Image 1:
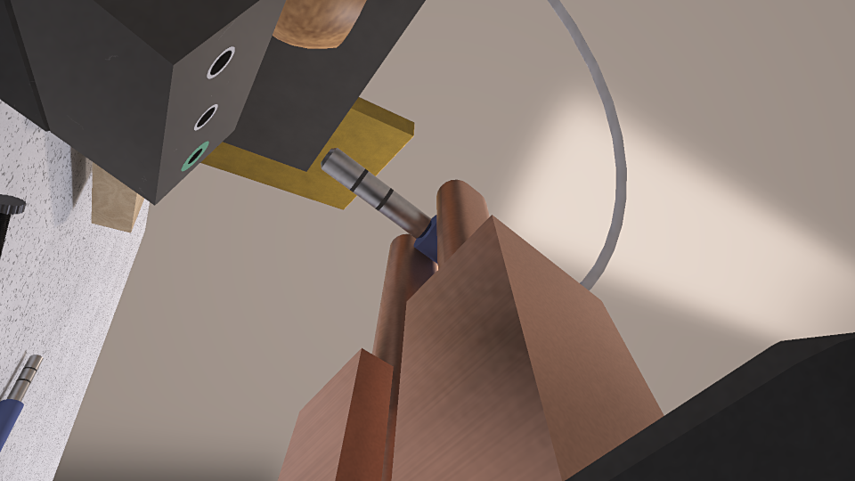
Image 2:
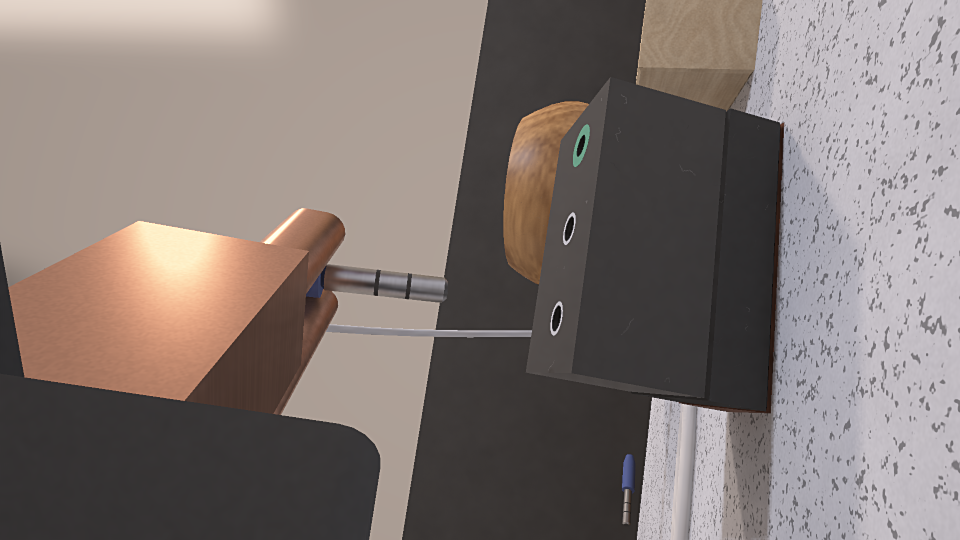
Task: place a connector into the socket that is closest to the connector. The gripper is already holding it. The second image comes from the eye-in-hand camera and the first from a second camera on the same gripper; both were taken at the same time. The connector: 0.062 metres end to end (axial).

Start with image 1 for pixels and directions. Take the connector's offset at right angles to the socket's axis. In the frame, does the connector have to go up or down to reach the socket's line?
It has to go up in the frame.
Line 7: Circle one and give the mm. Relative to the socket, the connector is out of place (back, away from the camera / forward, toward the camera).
Back, away from the camera, 1 mm
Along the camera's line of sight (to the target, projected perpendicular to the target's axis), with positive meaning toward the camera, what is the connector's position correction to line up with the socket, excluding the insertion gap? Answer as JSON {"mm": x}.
{"mm": 1}
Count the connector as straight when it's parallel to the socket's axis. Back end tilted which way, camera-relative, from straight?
Toward the camera.
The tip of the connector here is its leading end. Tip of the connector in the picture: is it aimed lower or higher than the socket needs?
lower
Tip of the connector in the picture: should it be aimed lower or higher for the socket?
higher
